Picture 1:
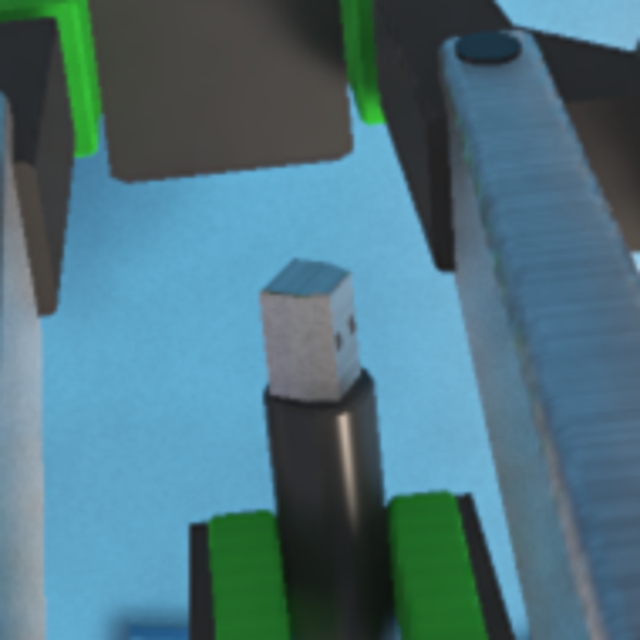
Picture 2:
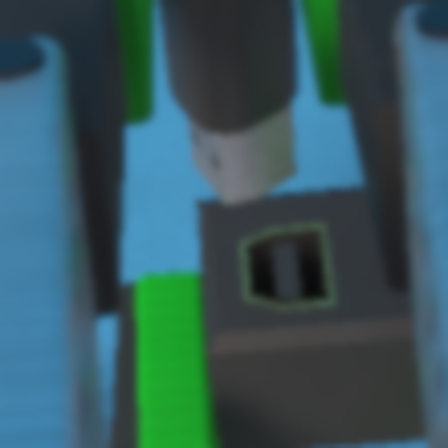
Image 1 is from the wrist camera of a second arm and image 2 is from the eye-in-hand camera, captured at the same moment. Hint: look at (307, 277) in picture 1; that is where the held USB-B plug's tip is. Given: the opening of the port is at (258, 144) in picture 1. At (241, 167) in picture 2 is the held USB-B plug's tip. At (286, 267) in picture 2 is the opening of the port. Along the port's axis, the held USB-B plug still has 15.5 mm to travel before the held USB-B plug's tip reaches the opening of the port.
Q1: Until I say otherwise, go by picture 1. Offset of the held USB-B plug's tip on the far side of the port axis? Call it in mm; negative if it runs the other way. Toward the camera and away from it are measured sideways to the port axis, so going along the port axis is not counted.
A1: 1.4
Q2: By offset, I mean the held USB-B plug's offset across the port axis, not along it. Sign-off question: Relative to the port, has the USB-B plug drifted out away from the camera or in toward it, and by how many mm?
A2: Out away from the camera, 1.4 mm
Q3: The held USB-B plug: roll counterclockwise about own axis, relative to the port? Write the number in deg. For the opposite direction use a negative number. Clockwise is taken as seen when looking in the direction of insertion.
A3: 30
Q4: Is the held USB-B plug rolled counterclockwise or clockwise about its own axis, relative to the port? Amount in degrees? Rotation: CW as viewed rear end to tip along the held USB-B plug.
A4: Counterclockwise, 30 deg
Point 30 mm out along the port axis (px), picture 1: (287, 414)
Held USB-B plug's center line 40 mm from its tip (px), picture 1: (341, 614)
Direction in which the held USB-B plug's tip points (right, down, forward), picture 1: [-0.11, -0.97, -0.22]
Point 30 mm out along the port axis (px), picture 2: (273, 77)
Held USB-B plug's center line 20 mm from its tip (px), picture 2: (228, 29)
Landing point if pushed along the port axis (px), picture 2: (249, 259)
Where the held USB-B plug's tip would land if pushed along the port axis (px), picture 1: (293, 135)
